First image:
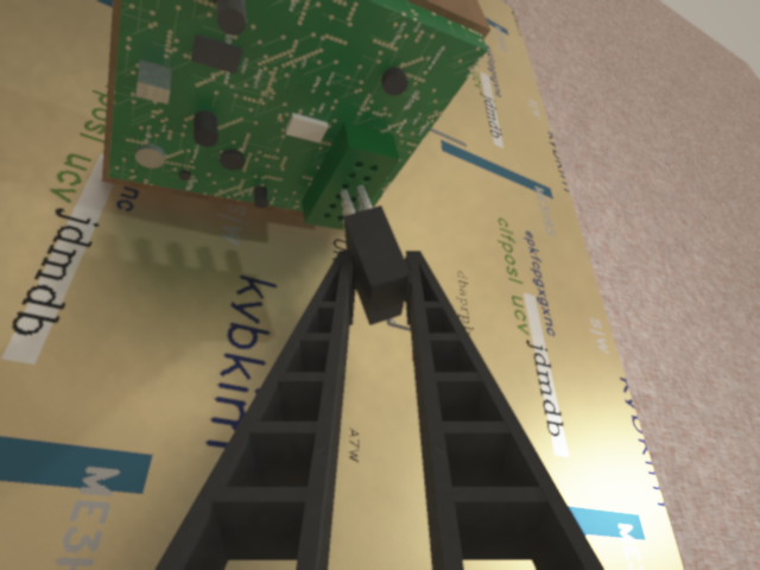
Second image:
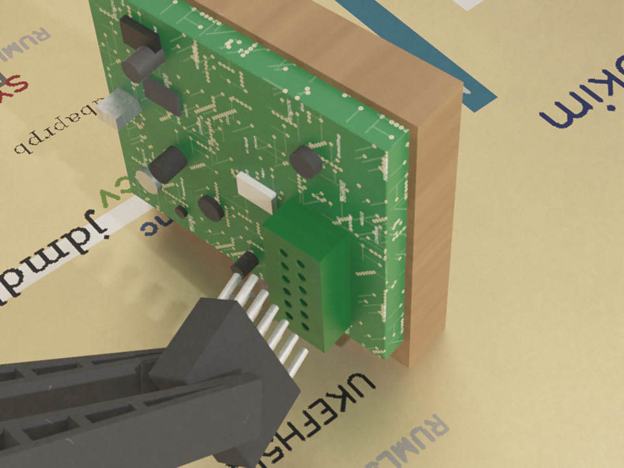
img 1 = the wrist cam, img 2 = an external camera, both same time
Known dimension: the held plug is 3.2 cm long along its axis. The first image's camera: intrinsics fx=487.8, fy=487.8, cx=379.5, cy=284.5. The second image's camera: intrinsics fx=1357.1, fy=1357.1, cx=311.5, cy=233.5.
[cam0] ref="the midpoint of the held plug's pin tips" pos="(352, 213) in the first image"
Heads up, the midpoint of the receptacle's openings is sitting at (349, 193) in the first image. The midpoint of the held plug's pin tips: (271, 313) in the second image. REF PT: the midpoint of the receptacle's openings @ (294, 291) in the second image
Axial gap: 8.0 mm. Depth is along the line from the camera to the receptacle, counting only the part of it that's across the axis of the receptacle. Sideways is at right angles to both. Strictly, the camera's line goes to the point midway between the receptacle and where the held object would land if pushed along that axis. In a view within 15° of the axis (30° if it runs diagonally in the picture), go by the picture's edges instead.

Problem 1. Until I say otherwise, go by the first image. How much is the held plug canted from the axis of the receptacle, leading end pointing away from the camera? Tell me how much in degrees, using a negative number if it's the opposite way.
-6
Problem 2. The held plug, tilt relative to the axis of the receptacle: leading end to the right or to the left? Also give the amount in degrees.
10 degrees left
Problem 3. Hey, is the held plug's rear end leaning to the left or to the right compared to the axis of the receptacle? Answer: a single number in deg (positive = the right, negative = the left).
+10
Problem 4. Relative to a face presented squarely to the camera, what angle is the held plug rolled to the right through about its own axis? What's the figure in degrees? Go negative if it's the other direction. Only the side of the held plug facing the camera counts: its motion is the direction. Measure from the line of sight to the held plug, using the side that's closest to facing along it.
+11
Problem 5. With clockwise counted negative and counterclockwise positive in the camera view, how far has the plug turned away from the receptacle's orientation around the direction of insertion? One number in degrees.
+27°
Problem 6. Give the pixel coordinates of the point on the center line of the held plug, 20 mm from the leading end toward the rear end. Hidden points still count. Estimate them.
(374, 267)
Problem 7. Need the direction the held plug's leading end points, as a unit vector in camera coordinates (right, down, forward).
[-0.34, -0.86, 0.37]
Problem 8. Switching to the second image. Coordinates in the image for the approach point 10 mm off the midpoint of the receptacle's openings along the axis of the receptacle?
(266, 319)
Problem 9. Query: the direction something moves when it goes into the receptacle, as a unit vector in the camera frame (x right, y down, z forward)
[0.64, -0.63, 0.45]
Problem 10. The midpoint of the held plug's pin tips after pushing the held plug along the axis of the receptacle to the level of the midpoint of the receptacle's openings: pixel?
(294, 291)
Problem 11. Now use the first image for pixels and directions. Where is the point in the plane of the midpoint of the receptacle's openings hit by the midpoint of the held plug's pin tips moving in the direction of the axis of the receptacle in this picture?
(349, 193)
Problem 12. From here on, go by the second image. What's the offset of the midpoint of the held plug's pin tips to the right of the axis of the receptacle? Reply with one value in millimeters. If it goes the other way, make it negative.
0
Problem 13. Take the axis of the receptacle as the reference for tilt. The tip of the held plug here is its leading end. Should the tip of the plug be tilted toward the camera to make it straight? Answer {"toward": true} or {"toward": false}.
{"toward": true}
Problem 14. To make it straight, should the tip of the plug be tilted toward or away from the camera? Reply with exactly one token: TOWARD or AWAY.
TOWARD
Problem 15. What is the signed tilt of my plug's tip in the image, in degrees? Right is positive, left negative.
-11°
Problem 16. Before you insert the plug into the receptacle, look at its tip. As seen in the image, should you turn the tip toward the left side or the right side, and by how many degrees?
The right side, 11 degrees
